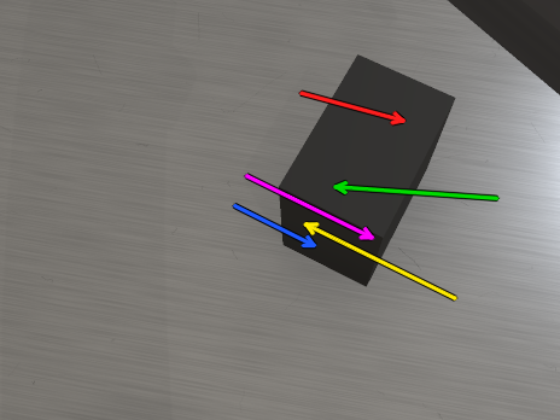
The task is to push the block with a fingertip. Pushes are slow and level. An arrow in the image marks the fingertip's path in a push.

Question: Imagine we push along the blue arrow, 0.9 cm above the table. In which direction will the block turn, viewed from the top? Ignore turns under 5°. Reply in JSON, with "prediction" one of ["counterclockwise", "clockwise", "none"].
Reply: {"prediction": "counterclockwise"}

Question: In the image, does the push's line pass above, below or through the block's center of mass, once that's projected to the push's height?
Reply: Below it

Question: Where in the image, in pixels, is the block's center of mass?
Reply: (362, 177)

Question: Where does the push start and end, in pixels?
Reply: From (235, 205) to (314, 245)
